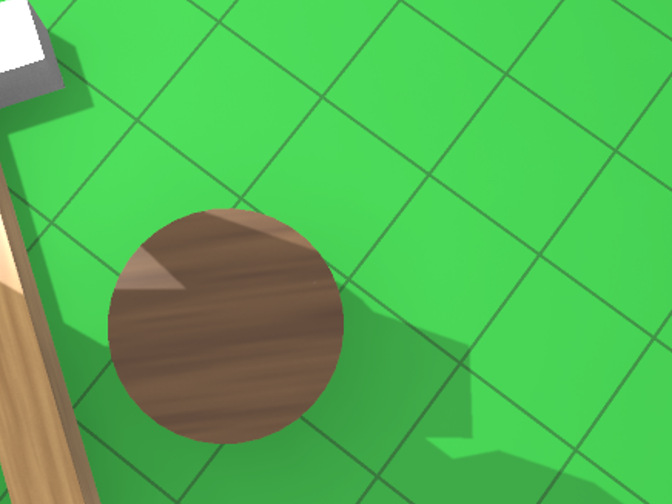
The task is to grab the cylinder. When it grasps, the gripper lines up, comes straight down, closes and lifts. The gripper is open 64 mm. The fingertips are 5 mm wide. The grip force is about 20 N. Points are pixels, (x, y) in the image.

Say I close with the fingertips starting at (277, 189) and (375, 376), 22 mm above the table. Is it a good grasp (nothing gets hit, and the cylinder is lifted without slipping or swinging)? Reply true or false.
false
